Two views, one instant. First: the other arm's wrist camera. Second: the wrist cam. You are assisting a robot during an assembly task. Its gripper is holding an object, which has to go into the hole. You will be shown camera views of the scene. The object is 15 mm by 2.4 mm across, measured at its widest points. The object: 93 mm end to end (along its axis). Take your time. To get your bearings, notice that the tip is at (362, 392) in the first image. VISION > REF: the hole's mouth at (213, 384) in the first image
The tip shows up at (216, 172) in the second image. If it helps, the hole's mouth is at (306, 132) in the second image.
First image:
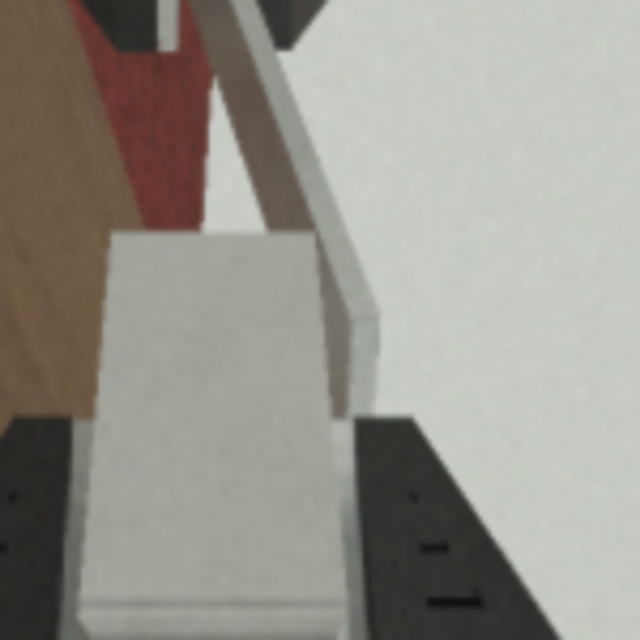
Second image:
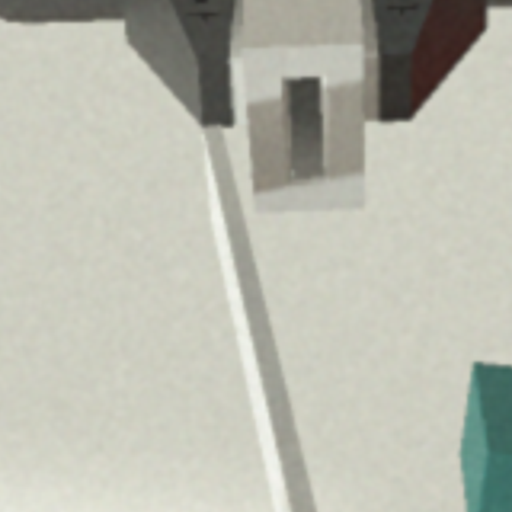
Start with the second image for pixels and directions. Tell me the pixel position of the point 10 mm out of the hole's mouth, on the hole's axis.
(307, 183)
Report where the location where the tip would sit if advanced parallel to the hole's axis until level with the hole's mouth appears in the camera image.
(216, 155)
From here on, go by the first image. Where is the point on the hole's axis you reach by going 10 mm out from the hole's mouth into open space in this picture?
(213, 309)
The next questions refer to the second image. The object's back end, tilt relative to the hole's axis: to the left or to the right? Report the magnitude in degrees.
Right, 10 degrees
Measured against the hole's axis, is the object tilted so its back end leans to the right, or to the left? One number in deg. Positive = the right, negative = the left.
10
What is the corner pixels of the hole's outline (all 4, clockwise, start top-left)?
(286, 81), (321, 80), (324, 181), (292, 182)
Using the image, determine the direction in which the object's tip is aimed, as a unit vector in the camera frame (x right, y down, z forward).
[-0.19, -0.63, 0.75]
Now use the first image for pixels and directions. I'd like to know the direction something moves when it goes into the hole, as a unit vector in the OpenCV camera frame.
[0.00, 0.47, -0.88]
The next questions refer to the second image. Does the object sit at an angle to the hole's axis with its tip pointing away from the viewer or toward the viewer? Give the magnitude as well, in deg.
Away, 4 degrees
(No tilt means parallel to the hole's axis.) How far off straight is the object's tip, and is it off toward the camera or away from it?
4°, away from the camera
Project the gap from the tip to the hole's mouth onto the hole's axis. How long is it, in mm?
3.4 mm
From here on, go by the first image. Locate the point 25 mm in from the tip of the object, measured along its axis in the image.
(296, 211)
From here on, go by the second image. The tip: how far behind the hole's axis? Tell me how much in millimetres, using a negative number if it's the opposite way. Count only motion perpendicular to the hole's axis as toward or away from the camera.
4.2
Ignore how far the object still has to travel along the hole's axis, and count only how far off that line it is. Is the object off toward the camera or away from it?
away
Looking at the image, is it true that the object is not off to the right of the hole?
Yes
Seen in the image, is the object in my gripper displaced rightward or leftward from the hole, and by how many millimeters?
Leftward, 11.7 mm
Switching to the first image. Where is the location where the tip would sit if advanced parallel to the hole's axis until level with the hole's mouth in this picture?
(365, 418)
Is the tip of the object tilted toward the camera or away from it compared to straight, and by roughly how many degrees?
Away from the camera, 4°
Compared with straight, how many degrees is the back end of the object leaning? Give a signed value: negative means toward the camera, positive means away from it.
-4°
